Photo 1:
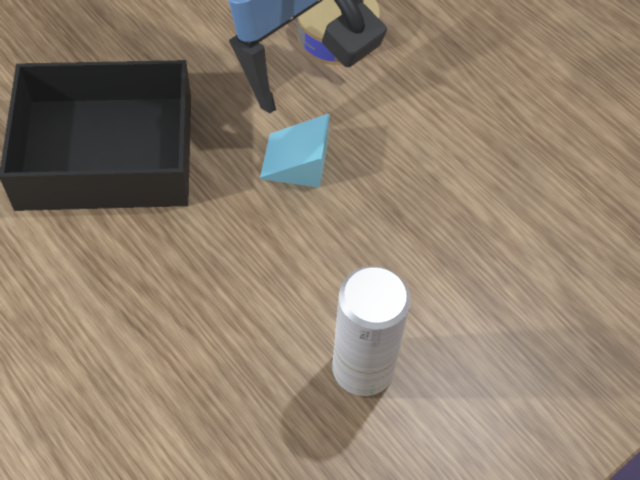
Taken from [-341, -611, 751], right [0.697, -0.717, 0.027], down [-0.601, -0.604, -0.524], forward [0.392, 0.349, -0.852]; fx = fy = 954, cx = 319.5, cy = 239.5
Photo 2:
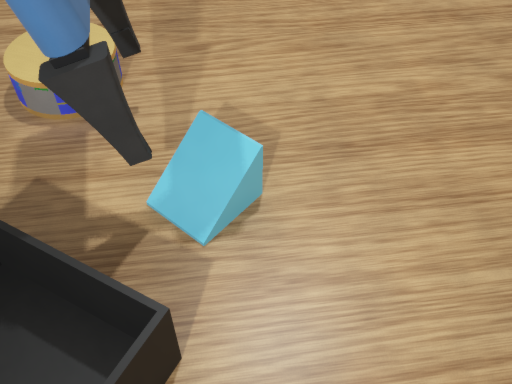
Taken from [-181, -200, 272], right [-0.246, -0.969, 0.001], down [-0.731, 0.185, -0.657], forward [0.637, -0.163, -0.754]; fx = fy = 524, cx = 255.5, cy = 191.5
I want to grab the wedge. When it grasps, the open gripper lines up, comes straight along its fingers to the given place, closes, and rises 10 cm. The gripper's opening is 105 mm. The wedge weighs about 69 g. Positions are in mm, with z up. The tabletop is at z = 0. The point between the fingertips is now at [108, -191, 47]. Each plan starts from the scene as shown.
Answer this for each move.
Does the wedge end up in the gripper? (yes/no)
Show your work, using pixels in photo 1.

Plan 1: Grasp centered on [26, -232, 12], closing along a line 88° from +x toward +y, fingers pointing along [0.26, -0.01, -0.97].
Open fingertips: [245, 141] and [320, 208]
Their height above the table: 12 mm
Way in: clear.
The fingers overlap it by 11 mm from their tips.
They meet a corner or a slope.
That's too steep for friction to hold.
Answer: no

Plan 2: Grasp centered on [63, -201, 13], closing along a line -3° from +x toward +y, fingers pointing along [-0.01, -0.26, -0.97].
Open fingertips: [246, 162] and [326, 105]
Their height above the table: 13 mm
Way in: clear.
The fingers overlap it by 9 mm from their tips.
They meet a corner or a slope.
That's too steep for friction to hold.
Answer: no
